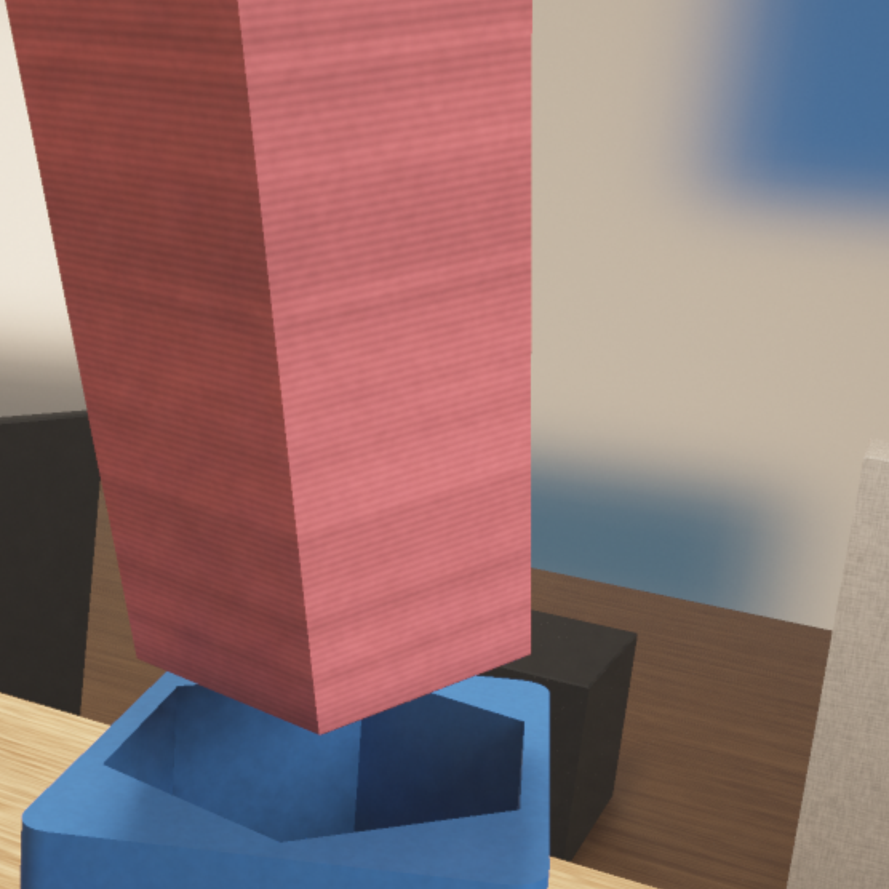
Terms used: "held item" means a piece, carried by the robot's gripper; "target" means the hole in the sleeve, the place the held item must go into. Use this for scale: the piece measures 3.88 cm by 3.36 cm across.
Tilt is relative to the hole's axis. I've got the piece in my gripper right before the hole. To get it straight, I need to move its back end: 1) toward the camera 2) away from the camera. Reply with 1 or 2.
2
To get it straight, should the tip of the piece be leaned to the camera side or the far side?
Lean it 21° to the camera side.
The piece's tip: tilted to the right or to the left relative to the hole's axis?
Right
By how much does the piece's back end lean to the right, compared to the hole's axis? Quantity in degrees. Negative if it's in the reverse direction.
-7
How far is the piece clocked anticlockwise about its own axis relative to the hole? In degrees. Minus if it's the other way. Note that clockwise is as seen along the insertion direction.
+4
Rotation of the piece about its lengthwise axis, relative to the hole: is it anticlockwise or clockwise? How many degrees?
4 degrees anticlockwise
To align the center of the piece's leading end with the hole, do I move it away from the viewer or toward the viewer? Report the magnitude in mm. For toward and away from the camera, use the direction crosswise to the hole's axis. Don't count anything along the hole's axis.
0 mm
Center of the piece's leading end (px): (344, 600)
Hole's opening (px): (330, 741)
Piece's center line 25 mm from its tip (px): (321, 353)
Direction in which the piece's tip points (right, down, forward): [0.04, 0.88, 0.48]
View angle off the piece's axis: 55 degrees
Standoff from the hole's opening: 14 mm
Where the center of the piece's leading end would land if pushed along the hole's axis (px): (335, 743)
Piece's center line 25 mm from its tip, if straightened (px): (361, 330)
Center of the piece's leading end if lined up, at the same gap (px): (339, 599)
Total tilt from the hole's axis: 22 degrees
